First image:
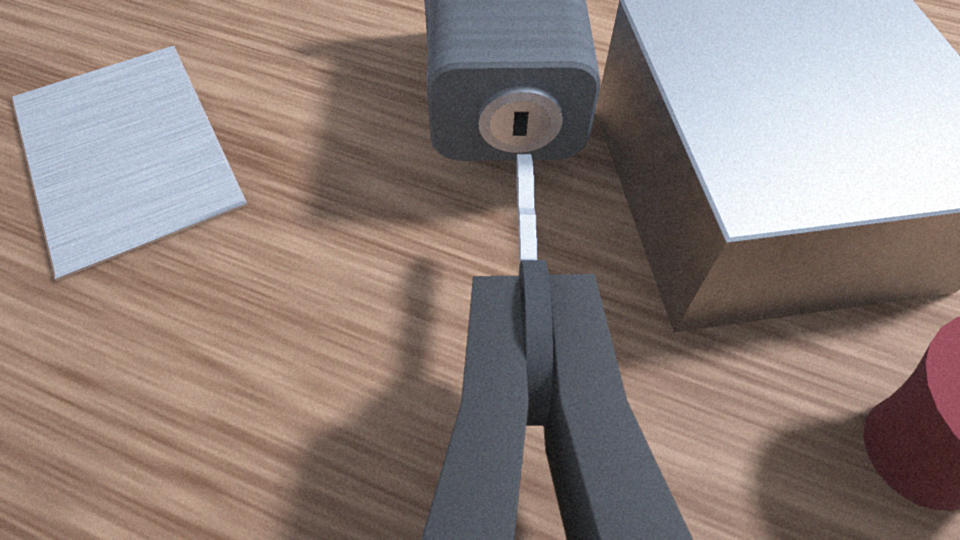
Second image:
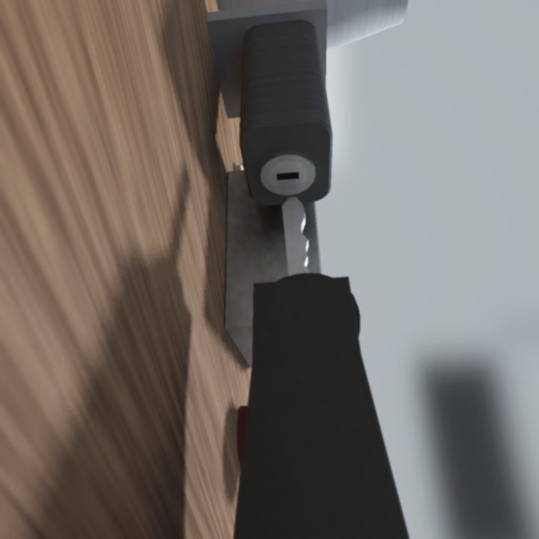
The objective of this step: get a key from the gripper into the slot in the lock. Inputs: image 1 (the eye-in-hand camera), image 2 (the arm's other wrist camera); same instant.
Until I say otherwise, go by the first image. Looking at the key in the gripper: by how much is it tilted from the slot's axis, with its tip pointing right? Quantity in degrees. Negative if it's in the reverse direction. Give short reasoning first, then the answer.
Tip at (523, 158)
50 mm back along its center line: (534, 393)
If it were straight, that would be at (542, 398)
The difference has a component of 8.1 px left
At about 6.46 px/mm, that's 8.1 / 6.46 = 1.3 mm
Its tail end leans asin(1.3 / 50) = 1° that way, so its tip points right
Answer: 1
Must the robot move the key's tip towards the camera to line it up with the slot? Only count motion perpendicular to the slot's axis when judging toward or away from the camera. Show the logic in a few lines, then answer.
The first image: tip at (523, 158), slot at (520, 123)
The second image: tip at (292, 200), slot at (287, 176)
Let g be the gap along the axis, d the offset away from the first image's camera, and s the offset to the right in the first image
s ≈ 0.1 mm
In the first image it looks 6.7 mm out along the axis: 0.71 g + 0.7 d = 6.7
In the second image it looks 1.1 mm across the axis (right is positive): -0.99 d + 0.14 s = 1.1
Solving: g = 10.5 mm, d = -1.1 mm
Answer: No
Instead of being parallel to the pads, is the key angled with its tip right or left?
Right
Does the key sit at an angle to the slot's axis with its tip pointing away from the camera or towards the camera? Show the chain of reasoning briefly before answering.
If it were straight, the key would be seen about 48° from end-on
It's seen about 46° from end-on
Its tail end leans 48 - 46 = 2° towards the camera, so its tip points away from the camera
Answer: Away
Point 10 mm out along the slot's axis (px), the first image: (523, 160)
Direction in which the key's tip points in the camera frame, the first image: [0.01, -0.82, 0.57]
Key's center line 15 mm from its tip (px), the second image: (297, 238)
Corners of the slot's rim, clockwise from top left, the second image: (276, 173), (298, 171), (299, 178), (277, 180)
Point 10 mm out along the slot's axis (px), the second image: (289, 199)
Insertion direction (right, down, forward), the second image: [-0.01, -0.84, 0.54]
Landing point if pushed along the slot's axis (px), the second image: (291, 175)
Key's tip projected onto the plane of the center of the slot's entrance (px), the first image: (520, 120)
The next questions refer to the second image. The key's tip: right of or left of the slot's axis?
Right
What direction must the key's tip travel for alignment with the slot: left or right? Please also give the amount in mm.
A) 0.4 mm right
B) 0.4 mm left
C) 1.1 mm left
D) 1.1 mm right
C
